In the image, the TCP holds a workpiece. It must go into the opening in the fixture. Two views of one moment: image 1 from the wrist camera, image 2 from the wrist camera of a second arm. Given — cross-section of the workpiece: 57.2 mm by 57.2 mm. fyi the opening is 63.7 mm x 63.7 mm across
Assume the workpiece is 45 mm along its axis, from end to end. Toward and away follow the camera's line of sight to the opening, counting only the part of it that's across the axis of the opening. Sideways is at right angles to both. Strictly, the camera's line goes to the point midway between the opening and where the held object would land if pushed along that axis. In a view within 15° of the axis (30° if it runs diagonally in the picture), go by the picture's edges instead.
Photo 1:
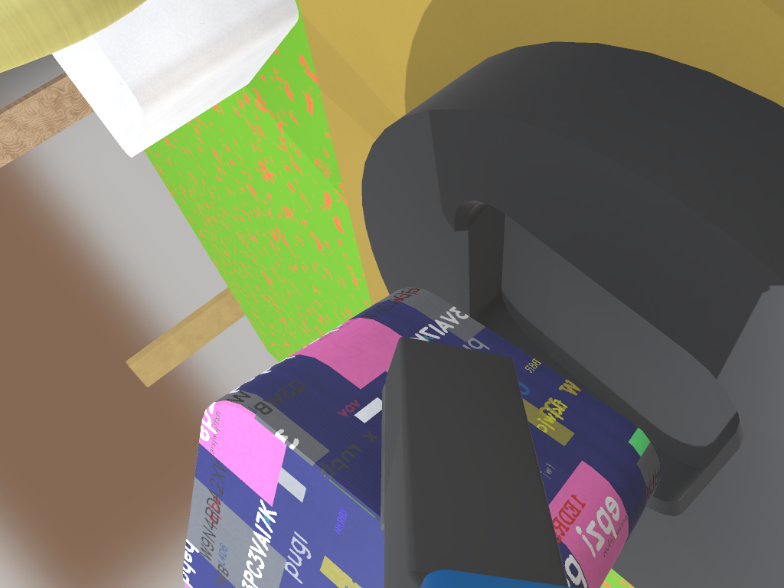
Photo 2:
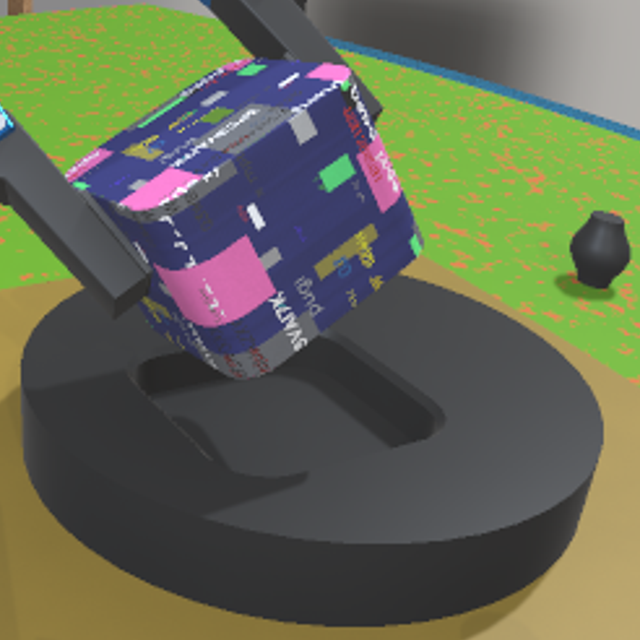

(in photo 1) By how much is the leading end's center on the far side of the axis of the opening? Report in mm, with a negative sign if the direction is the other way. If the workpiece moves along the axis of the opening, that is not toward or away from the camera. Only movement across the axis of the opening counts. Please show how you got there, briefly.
Photo 1: leading end at (474, 460), opening at (569, 367)
Photo 2: leading end at (281, 283), opening at (284, 389)
Let g be the gap along the axis, d the offset away from photo 1's camera, and s the offset downward in photo 1
s ≈ 0.9 mm
In photo 1 it looks 25.4 mm out along the axis: 0.92 g + 0.4 d = 25.4
In photo 2 it looks -3.7 mm across the axis (right is positive): 0.93 d - 0.38 s = -3.7
Solving: g = 29.2 mm, d = -3.6 mm
Answer: -3.6

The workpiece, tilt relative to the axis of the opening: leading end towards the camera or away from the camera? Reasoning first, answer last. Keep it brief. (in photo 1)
If it were straight, the workpiece would be seen about 77° from end-on
It's seen about 46° from end-on
Its rear end leans 77 - 46 = 31° towards the camera, so its leading end points away from the camera
Answer: away
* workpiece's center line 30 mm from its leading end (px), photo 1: (382, 558)
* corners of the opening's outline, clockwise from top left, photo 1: (459, 186), (753, 409), (662, 521), (465, 343)
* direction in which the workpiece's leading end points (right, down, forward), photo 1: [0.59, -0.36, 0.72]
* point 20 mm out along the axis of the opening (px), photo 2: (293, 318)
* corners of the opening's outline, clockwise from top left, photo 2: (117, 357), (316, 320), (458, 425), (242, 482)
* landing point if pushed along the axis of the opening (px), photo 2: (269, 388)
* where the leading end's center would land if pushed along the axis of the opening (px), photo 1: (577, 366)
